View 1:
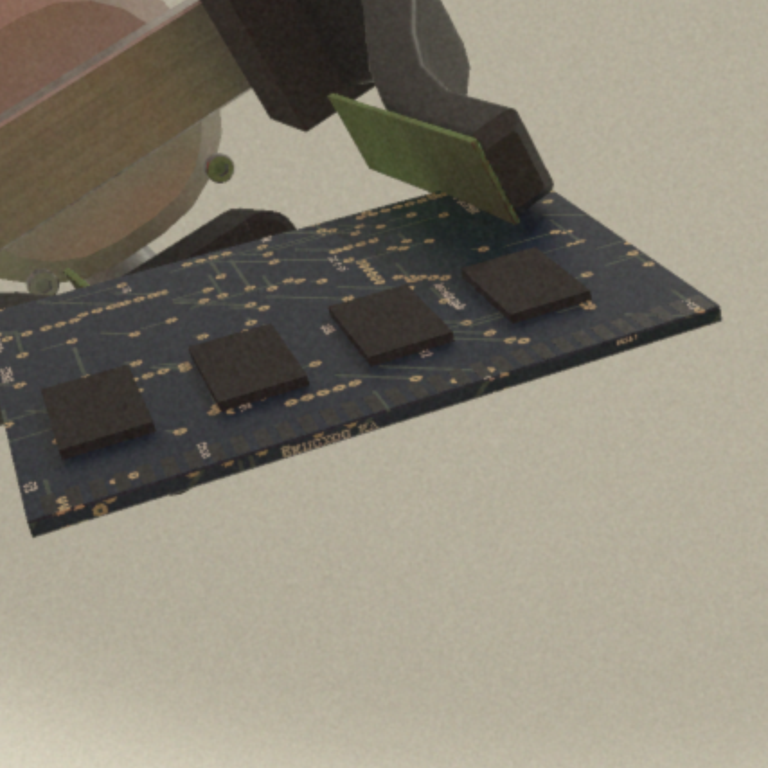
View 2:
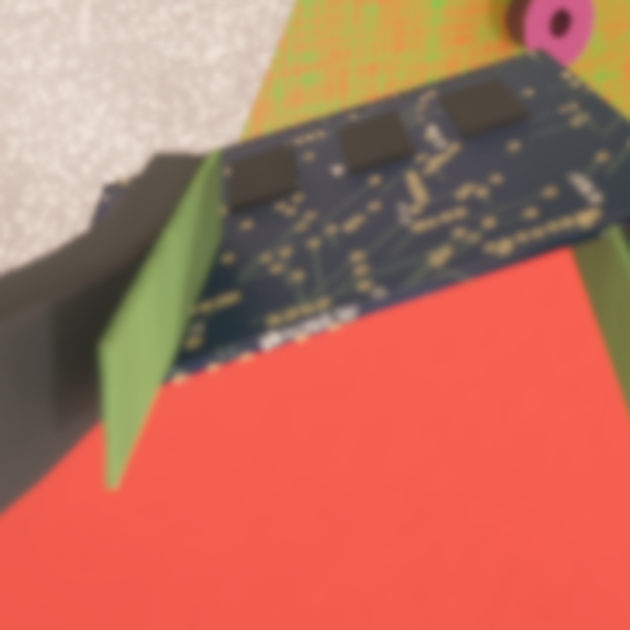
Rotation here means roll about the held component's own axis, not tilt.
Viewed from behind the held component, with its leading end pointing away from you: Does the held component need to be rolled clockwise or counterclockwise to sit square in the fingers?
Clockwise

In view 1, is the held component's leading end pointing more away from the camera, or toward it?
Toward

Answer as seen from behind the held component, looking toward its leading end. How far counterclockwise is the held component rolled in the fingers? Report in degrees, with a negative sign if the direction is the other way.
17.0

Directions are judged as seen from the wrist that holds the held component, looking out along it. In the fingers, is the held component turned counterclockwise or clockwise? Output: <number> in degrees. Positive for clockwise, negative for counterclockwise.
-17.0

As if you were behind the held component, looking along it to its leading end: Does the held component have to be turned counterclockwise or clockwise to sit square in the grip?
Clockwise
